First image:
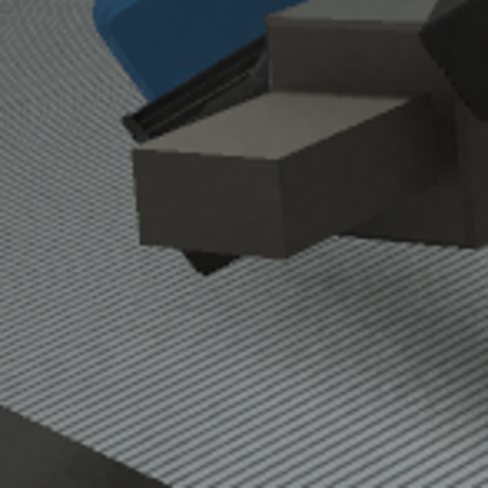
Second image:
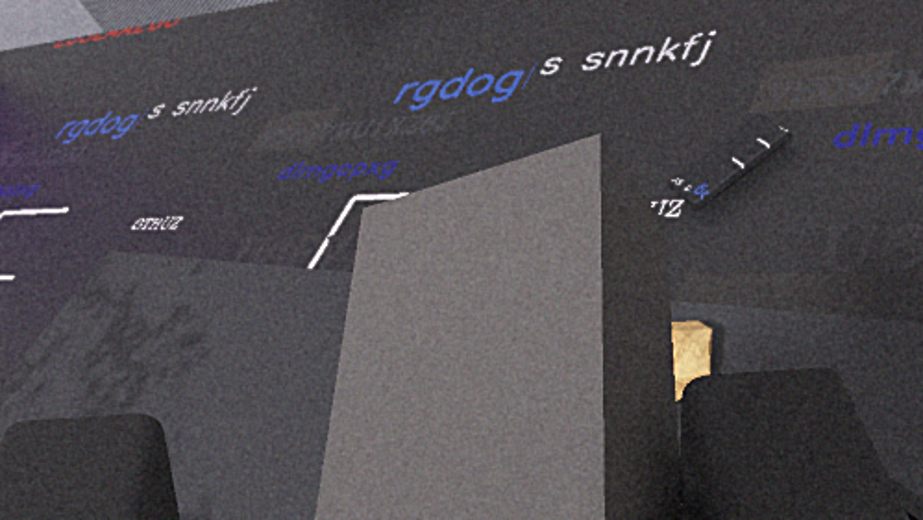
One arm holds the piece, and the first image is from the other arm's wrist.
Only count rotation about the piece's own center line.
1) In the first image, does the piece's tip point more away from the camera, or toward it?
toward

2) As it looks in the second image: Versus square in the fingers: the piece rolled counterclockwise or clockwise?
counterclockwise

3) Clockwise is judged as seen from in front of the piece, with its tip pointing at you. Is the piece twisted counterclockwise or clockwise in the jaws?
clockwise

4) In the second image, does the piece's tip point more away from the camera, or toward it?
away
